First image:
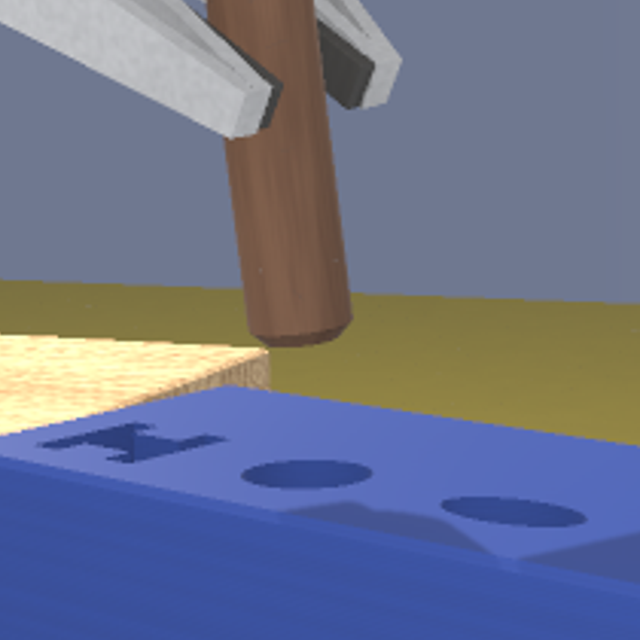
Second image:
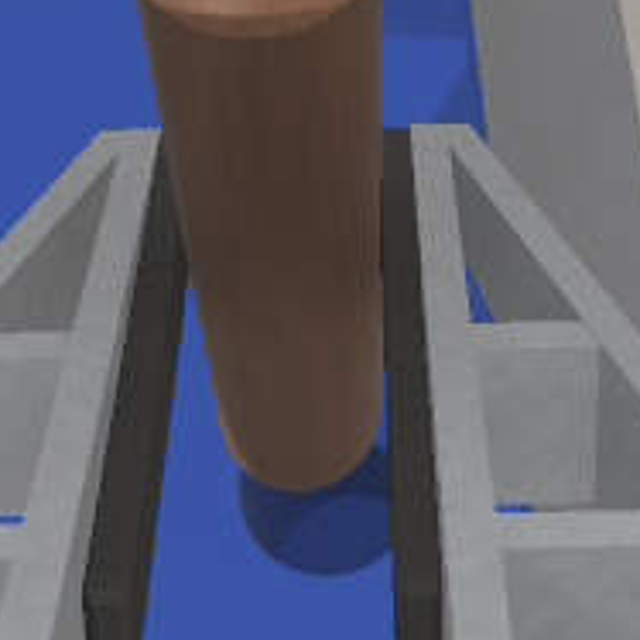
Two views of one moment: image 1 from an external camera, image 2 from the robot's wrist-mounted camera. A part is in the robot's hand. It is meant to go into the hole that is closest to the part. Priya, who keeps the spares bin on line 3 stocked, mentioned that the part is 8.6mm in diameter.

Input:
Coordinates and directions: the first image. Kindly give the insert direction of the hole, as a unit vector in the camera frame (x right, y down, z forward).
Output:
[0.06, 0.99, 0.16]
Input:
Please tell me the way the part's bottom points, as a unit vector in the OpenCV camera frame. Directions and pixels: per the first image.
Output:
[0.15, 0.98, 0.16]
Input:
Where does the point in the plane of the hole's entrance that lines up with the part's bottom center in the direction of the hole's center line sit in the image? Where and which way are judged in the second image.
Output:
(320, 493)
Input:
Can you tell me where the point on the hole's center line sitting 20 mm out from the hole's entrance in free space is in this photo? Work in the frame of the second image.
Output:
(292, 341)
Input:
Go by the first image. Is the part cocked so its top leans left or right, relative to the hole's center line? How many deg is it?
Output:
5 degrees left
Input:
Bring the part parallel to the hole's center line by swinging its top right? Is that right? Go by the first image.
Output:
Yes
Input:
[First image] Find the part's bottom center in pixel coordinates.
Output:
(302, 339)
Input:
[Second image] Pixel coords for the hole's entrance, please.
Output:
(329, 483)
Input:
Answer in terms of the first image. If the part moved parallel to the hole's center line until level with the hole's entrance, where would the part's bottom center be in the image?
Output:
(306, 472)
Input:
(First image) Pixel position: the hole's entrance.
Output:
(306, 474)
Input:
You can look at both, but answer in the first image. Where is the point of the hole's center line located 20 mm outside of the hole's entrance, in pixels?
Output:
(299, 235)
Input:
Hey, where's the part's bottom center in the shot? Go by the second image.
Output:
(300, 419)
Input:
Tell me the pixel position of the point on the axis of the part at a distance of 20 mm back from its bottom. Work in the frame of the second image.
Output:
(286, 270)
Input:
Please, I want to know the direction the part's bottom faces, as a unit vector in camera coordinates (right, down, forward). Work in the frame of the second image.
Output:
[0.00, 0.54, 0.84]
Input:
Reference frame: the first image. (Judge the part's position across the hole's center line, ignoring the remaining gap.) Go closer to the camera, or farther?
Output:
Closer.
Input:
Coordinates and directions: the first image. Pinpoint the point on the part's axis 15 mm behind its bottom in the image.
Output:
(279, 160)
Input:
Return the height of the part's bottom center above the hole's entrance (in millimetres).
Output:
11
